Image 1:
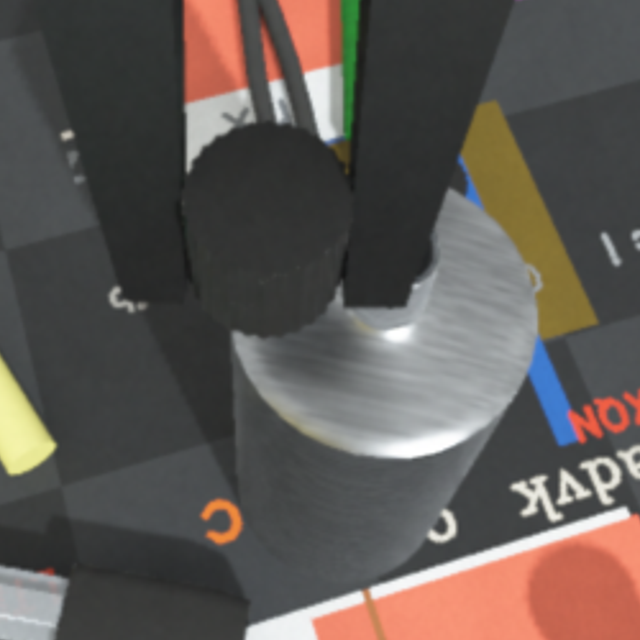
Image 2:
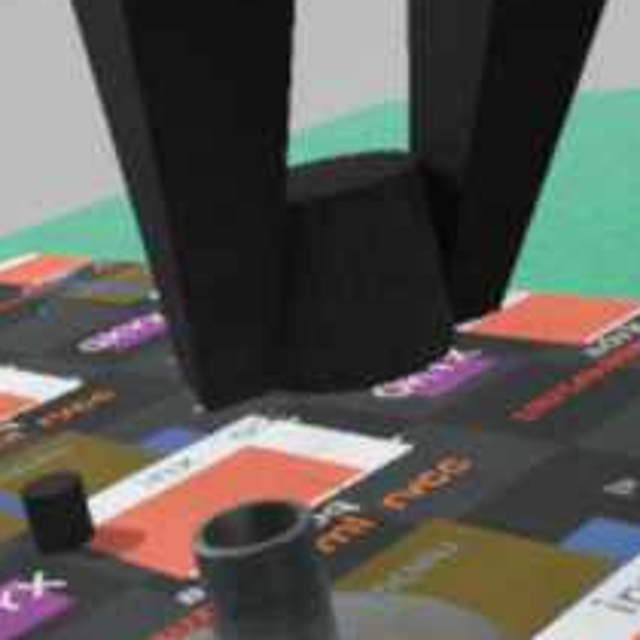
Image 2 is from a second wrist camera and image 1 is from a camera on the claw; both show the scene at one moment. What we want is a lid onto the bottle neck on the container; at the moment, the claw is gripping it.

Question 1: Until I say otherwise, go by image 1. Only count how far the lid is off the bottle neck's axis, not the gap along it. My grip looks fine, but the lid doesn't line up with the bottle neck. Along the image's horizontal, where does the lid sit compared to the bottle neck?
To the left of it.

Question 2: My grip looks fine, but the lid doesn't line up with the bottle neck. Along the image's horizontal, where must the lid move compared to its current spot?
To the right of it.

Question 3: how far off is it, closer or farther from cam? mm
closer, 8 mm
